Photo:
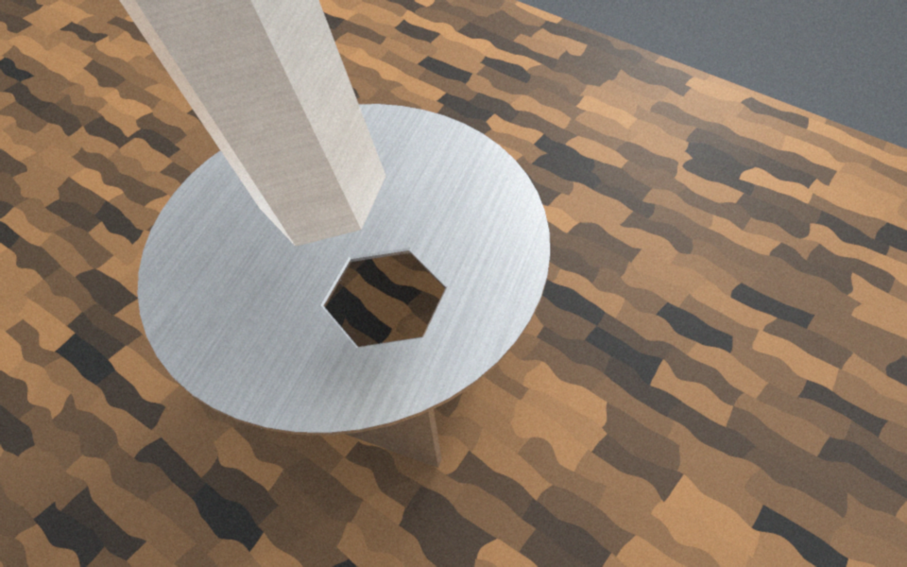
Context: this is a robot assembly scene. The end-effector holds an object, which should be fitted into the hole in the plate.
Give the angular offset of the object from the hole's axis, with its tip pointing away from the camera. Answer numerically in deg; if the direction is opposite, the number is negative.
4.4

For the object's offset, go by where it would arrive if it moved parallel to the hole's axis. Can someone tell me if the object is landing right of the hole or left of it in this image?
It's landing left of it.

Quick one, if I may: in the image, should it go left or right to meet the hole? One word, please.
right

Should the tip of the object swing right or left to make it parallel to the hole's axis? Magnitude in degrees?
7.3 degrees left
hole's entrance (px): x=384, y=295
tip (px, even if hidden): x=323, y=193
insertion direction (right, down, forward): [0.05, 0.58, 0.81]
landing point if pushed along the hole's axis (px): x=354, y=299
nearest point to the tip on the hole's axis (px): x=360, y=188
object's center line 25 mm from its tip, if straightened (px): x=300, y=113
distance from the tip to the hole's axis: 9.0 mm
